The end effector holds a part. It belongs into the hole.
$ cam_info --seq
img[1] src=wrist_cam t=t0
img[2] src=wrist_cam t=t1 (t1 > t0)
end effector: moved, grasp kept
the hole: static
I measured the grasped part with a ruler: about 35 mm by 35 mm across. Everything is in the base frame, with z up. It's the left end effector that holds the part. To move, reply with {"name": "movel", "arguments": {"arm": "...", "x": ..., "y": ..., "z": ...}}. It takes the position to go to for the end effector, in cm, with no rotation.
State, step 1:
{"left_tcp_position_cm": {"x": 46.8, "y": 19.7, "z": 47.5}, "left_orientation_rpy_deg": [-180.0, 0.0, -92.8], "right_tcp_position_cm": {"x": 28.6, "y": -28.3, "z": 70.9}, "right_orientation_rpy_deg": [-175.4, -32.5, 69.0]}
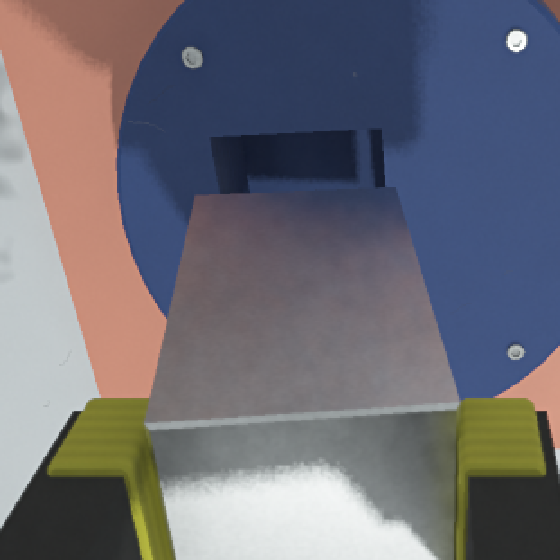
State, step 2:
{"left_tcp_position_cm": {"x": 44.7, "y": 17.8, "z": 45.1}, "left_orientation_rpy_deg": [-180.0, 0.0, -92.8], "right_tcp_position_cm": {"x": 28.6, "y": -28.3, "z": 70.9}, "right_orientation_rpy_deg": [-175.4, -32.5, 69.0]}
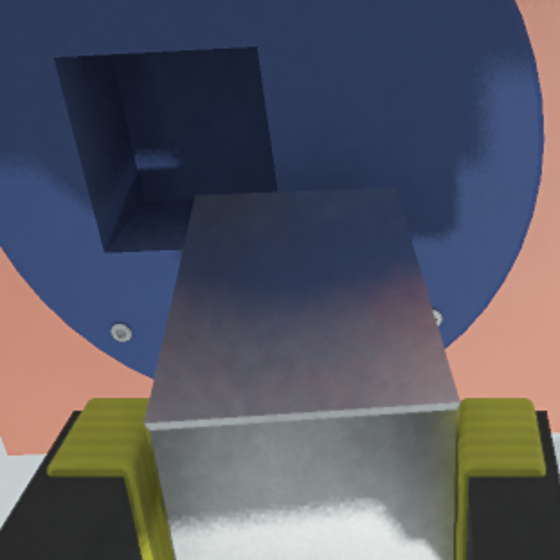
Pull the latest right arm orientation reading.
[-175.4, -32.5, 69.0]

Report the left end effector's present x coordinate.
44.7 cm

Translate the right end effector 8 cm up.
{"name": "movel", "arguments": {"arm": "right", "x": 28.6, "y": -28.3, "z": 78.9}}
